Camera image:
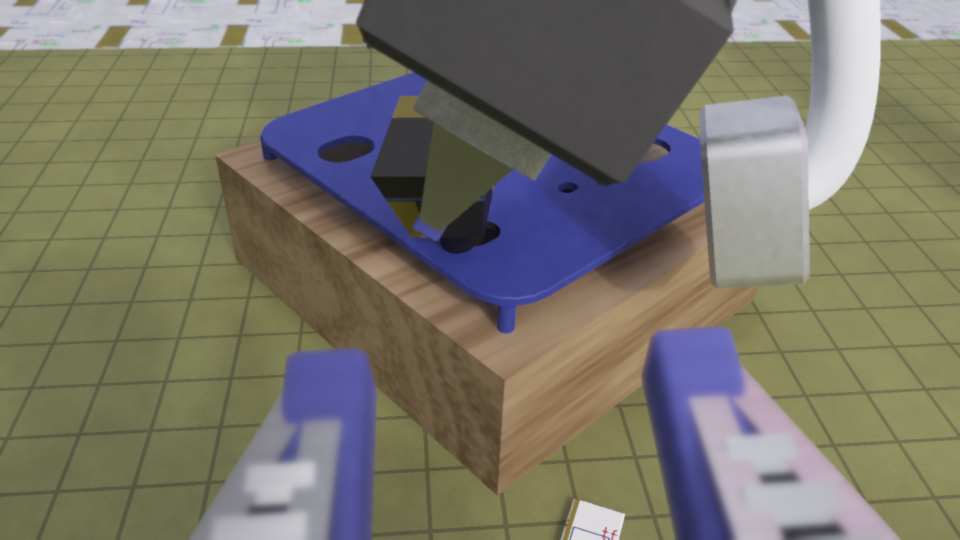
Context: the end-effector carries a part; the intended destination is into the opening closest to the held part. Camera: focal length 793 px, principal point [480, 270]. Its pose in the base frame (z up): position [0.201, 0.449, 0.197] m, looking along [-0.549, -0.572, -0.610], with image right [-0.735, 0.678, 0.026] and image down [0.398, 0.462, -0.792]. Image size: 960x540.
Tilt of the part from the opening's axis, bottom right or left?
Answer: Right
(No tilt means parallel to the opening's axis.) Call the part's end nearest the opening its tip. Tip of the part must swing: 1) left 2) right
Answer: 1
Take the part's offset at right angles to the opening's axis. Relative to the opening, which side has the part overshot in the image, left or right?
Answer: Left
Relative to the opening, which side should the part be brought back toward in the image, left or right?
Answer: Right
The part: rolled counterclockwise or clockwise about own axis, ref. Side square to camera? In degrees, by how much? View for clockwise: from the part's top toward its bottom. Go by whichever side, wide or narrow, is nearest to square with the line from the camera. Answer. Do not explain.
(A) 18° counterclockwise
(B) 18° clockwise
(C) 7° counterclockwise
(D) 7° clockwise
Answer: B
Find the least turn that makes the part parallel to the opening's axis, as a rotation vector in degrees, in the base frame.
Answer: [1, -13, 0]
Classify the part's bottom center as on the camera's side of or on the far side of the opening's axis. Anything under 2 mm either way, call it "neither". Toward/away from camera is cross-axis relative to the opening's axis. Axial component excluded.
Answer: Camera's side
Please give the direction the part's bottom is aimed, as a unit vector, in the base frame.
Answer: [-0.22, -0.01, -0.97]
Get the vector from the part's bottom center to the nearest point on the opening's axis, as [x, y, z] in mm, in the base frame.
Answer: [-6.7, 0.2, 0.0]
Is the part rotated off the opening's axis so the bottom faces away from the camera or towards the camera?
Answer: Away
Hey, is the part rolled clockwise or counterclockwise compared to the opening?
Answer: Counterclockwise
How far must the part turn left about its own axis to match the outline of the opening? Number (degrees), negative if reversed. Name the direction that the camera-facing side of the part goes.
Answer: 38
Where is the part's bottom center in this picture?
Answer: [460, 236]
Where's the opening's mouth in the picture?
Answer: [477, 233]
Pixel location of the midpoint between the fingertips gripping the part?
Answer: [448, 196]
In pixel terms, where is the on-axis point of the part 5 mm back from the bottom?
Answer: [457, 224]
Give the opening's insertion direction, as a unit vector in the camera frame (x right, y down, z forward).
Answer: [-0.03, 0.79, 0.61]
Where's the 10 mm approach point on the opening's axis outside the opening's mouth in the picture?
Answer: [478, 205]
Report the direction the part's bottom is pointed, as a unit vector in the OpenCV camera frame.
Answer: [0.13, 0.68, 0.72]
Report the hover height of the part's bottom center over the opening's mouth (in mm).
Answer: 1.7 mm
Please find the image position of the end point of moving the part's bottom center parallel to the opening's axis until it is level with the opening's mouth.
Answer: [460, 241]
